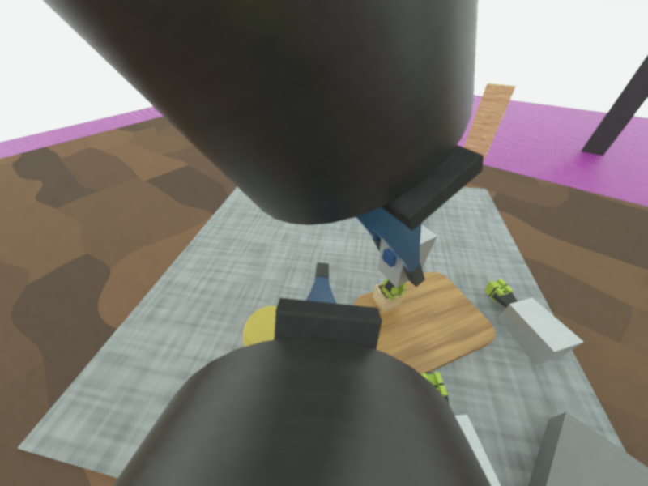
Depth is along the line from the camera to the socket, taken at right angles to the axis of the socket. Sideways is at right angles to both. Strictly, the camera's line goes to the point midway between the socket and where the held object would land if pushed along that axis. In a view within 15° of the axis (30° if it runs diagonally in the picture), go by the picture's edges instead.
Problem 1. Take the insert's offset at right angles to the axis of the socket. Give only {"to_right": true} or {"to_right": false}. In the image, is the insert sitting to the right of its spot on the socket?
{"to_right": true}

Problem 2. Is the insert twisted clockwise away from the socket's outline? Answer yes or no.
No

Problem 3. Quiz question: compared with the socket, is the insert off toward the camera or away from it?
Toward it
